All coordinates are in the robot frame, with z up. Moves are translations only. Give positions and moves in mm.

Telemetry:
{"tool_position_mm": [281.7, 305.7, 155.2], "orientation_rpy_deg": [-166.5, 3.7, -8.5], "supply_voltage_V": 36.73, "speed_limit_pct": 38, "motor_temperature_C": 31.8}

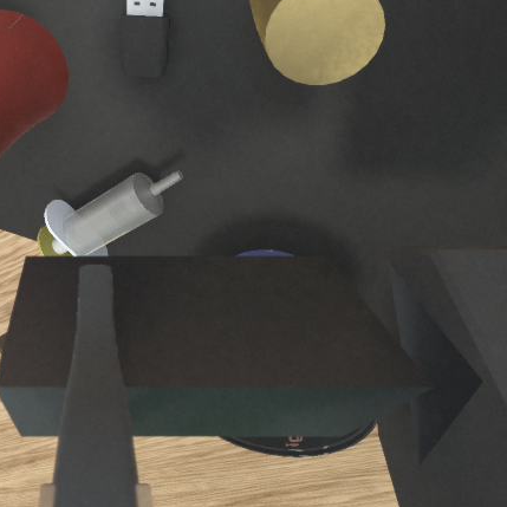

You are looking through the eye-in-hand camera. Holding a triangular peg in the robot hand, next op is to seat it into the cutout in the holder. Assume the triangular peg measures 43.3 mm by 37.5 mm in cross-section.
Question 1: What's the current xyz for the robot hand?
[281.7, 305.7, 155.2]
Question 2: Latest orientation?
[-166.5, 3.7, -8.5]
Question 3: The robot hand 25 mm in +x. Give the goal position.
[306.7, 305.7, 155.2]
